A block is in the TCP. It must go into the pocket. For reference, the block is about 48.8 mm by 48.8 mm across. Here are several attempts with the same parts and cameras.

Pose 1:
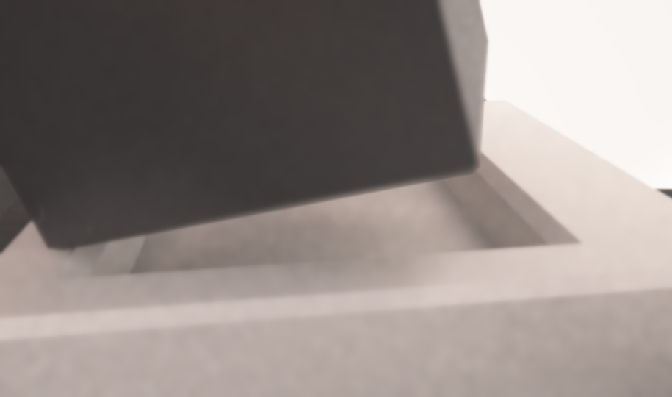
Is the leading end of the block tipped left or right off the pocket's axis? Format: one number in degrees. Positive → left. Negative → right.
-16

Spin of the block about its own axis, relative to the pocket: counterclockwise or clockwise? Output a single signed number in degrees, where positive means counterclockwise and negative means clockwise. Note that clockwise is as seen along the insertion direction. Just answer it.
-20
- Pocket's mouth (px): (313, 175)

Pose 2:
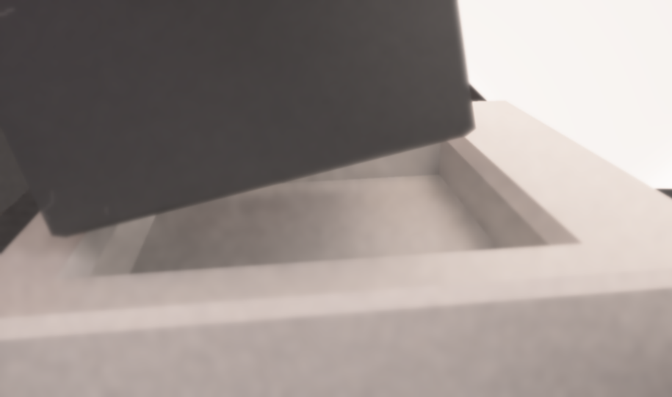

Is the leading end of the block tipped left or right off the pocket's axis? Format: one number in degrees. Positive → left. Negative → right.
-12

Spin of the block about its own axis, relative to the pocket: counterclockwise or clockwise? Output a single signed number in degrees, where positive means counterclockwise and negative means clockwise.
1
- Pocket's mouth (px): (313, 175)

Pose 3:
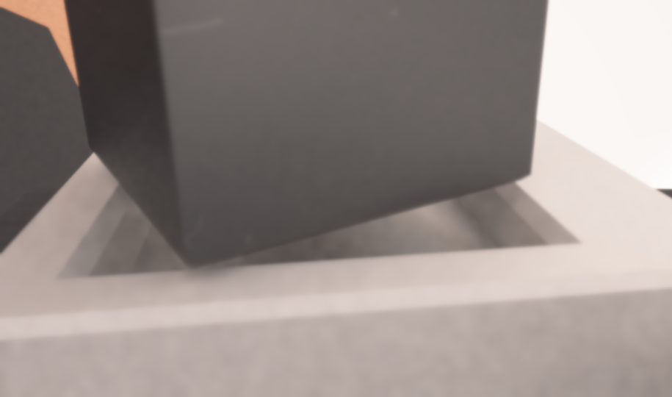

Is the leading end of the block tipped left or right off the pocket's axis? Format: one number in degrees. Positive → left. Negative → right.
0

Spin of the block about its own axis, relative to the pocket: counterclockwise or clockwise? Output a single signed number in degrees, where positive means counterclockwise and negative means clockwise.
25
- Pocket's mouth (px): (313, 175)

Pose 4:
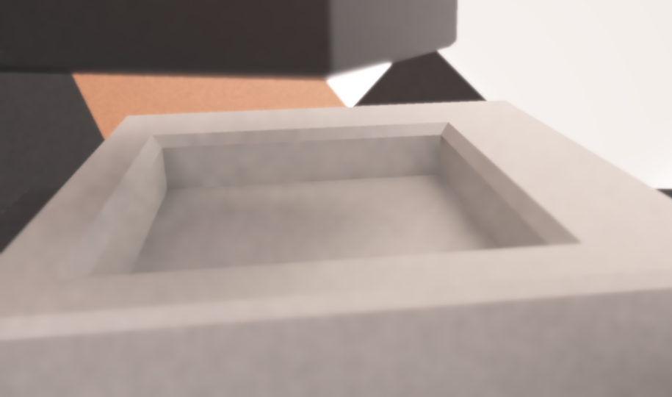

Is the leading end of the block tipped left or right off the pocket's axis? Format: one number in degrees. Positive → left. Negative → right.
0

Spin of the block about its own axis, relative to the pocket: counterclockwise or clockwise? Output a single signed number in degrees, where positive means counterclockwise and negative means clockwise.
-29
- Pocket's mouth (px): (313, 175)

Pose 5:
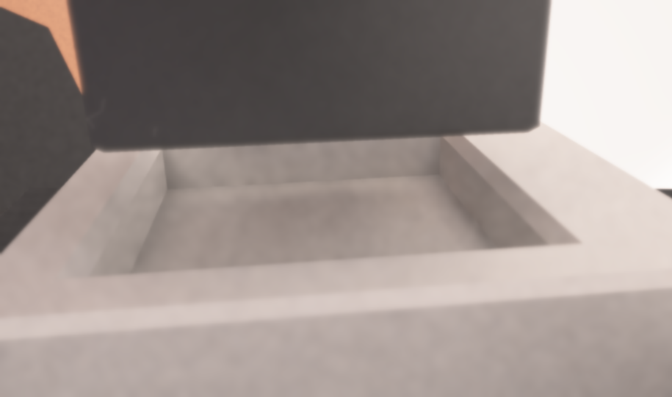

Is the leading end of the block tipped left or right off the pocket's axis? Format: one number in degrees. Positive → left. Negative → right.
0

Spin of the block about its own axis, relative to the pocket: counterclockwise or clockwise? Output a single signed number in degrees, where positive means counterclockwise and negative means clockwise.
0
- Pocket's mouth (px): (313, 175)
